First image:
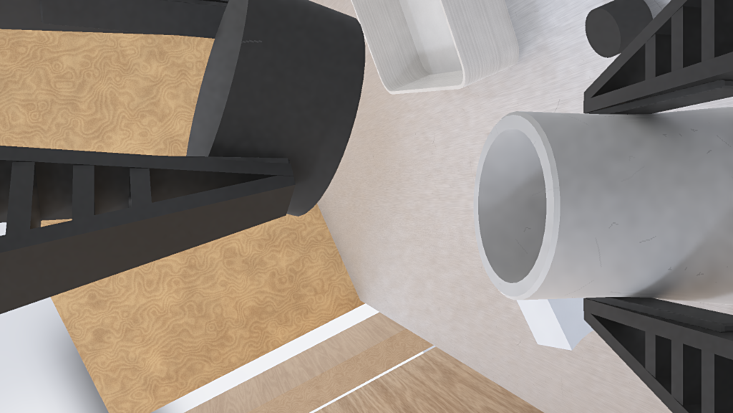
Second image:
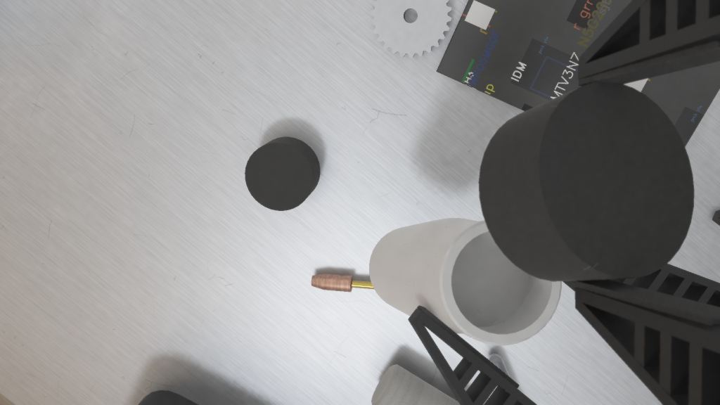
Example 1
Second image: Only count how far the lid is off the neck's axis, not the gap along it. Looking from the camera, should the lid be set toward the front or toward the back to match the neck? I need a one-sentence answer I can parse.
It should be set toward the front.
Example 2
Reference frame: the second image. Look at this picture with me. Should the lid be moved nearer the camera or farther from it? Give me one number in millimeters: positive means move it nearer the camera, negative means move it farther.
+2 mm
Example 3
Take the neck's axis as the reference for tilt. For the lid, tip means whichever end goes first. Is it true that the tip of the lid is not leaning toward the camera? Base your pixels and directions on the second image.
No
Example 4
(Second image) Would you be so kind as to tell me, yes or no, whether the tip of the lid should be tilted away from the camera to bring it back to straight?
Yes
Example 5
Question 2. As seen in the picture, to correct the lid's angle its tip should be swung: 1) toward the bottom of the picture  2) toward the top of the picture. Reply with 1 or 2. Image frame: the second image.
2
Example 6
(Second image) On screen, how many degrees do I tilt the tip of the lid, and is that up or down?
3.6°, up
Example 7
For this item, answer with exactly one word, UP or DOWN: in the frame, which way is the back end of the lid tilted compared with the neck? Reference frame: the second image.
UP
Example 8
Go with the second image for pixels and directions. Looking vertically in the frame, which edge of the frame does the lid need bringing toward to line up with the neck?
The bottom edge
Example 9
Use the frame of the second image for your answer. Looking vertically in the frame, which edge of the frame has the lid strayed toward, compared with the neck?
The top edge
